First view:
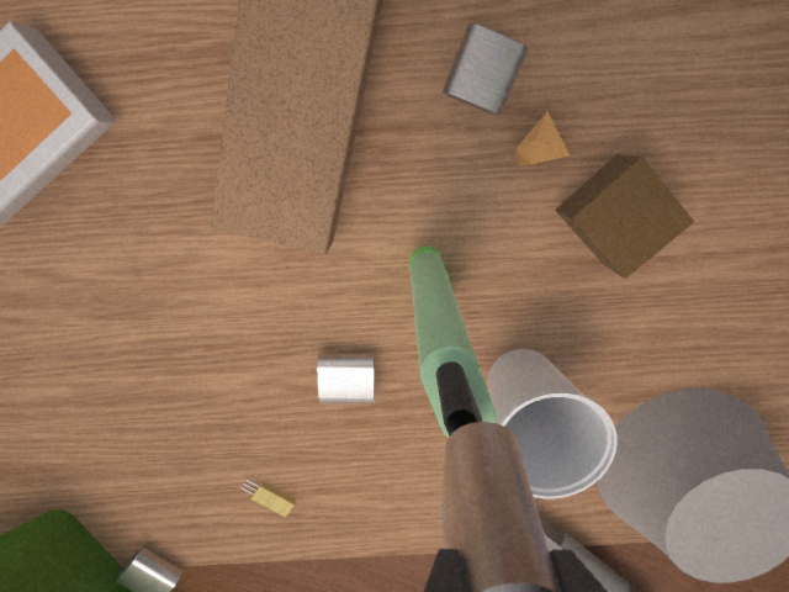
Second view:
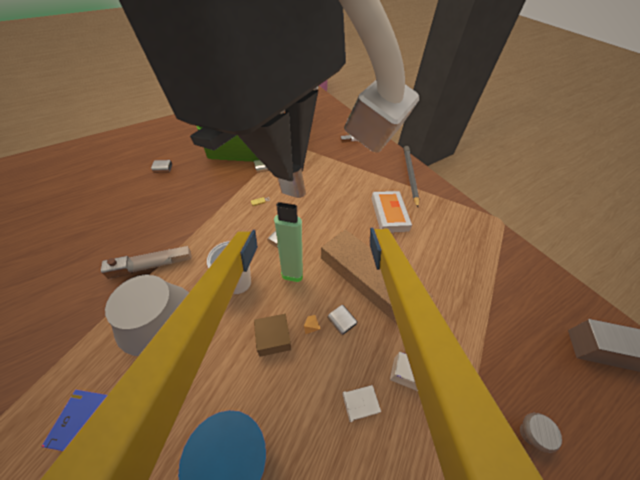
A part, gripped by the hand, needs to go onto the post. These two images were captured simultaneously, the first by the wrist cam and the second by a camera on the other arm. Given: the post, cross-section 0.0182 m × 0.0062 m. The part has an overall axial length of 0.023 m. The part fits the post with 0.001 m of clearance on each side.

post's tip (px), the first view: [470, 445]
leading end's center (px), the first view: [477, 476]
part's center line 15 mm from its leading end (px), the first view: [494, 572]
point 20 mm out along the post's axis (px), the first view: [489, 525]
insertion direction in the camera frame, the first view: [0.00, -0.31, 0.95]
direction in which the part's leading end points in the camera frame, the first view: [0.00, -0.48, 0.88]
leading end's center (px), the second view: [293, 192]
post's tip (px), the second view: [286, 205]
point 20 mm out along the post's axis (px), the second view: [285, 187]
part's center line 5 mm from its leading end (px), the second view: [292, 187]
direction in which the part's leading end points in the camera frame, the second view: [0.12, 0.68, 0.72]
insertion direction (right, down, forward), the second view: [-0.03, 0.61, 0.79]
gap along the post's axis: 17.3 mm
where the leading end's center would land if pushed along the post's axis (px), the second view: [294, 207]
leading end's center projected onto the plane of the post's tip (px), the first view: [462, 415]

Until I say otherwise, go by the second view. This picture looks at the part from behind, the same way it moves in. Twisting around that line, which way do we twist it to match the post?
Counterclockwise.

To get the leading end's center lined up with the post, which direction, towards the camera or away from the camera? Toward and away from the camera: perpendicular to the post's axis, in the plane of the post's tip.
away

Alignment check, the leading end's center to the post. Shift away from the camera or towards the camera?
away

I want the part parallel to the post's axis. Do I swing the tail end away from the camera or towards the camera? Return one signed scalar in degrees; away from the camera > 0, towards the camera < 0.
-6.4

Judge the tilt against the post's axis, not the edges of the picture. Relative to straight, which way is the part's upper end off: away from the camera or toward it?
Its upper end is off away from the camera.

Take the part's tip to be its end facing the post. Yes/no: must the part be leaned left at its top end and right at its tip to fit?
no

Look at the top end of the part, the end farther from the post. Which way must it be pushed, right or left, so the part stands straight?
Right

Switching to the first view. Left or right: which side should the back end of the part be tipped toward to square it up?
Right

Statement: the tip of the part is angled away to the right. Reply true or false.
true
